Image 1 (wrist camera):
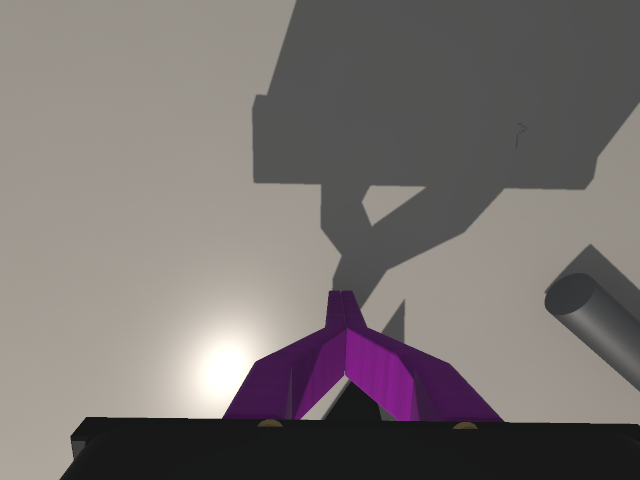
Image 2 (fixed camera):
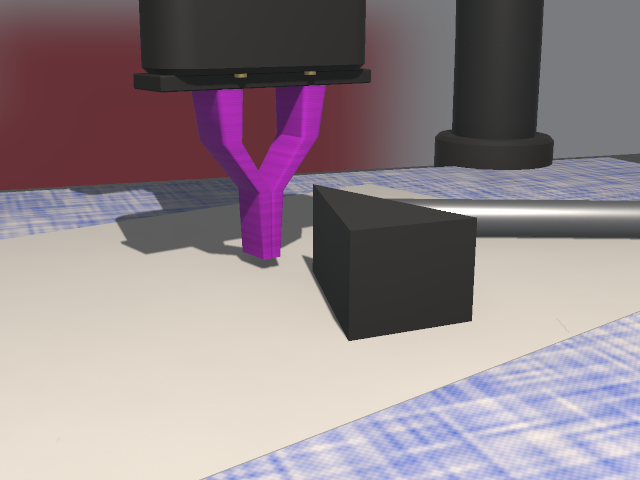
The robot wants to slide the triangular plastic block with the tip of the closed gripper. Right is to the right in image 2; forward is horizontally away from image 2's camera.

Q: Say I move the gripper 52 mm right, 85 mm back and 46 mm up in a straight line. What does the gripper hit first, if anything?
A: The triangular plastic block
